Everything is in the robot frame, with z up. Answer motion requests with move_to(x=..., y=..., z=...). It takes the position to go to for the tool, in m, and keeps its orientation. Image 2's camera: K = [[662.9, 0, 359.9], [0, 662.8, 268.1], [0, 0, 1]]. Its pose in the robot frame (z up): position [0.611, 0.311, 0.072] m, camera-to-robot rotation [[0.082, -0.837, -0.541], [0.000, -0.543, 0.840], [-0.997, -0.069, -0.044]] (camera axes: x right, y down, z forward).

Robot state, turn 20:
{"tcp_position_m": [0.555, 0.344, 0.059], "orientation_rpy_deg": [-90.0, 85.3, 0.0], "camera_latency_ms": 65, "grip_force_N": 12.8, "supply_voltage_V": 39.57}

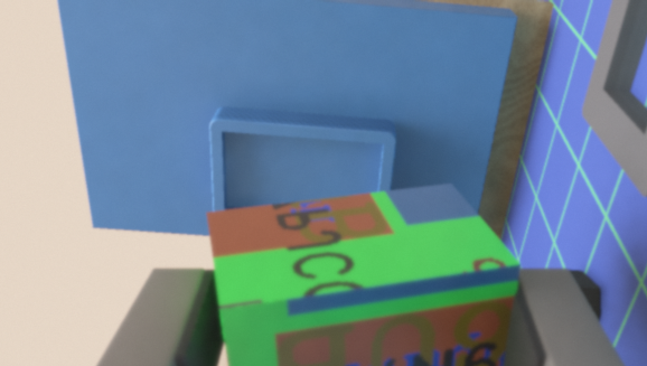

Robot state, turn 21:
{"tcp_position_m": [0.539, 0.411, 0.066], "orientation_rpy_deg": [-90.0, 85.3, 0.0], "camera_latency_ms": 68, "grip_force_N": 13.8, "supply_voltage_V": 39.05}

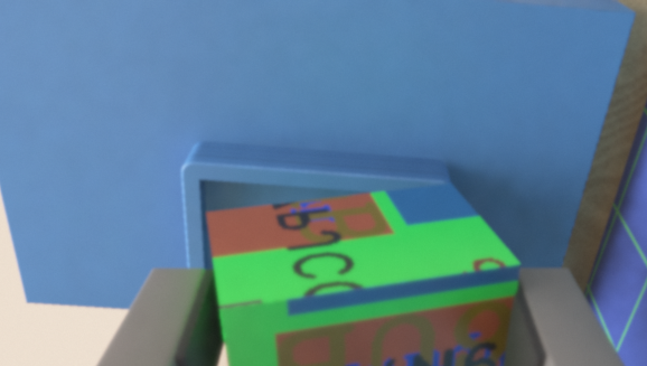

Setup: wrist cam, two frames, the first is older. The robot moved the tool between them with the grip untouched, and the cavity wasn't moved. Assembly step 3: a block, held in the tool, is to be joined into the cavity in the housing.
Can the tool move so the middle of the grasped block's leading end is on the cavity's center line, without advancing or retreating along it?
move_to(x=0.533, y=0.411, z=0.071)
